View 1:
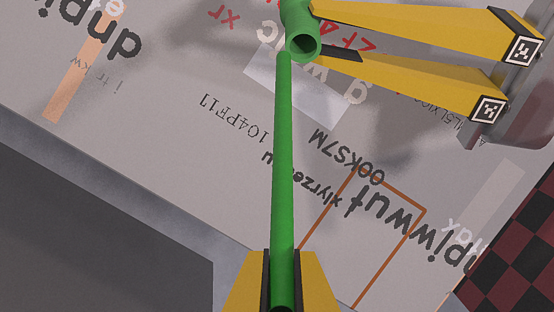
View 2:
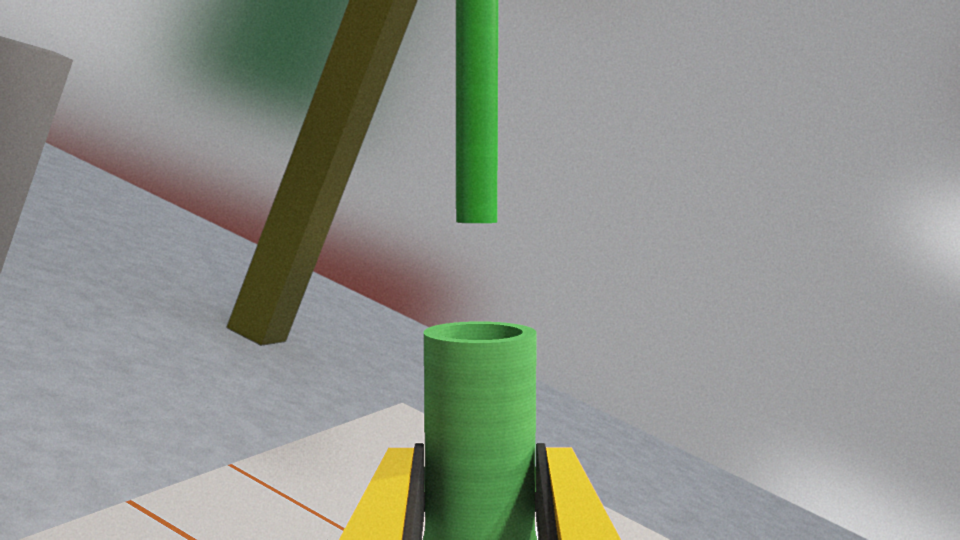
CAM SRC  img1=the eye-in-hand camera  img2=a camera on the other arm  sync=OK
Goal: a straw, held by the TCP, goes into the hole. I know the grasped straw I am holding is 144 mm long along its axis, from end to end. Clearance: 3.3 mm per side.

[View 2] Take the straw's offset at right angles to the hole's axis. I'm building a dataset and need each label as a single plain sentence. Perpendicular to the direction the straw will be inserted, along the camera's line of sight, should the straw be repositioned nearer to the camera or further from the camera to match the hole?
It should be repositioned nearer to the camera.
